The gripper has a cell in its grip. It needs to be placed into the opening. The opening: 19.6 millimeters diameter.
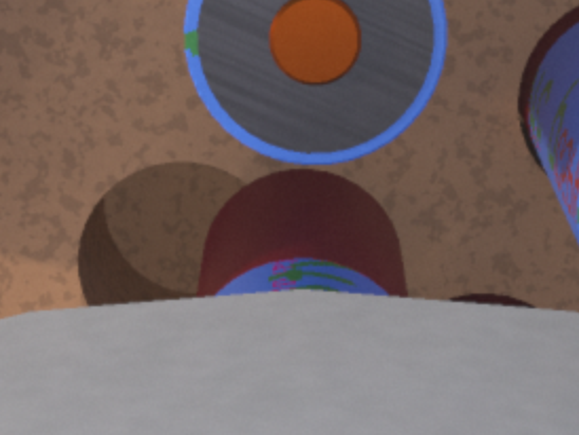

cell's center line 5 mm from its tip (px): (302, 281)
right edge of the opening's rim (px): (287, 280)
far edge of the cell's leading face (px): (287, 357)
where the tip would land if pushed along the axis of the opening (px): (302, 258)

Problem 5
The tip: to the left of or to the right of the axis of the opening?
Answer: right

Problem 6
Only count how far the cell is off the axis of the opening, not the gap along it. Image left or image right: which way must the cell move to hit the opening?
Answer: Image left
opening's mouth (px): (183, 265)
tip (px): (302, 264)
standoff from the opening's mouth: 2 mm
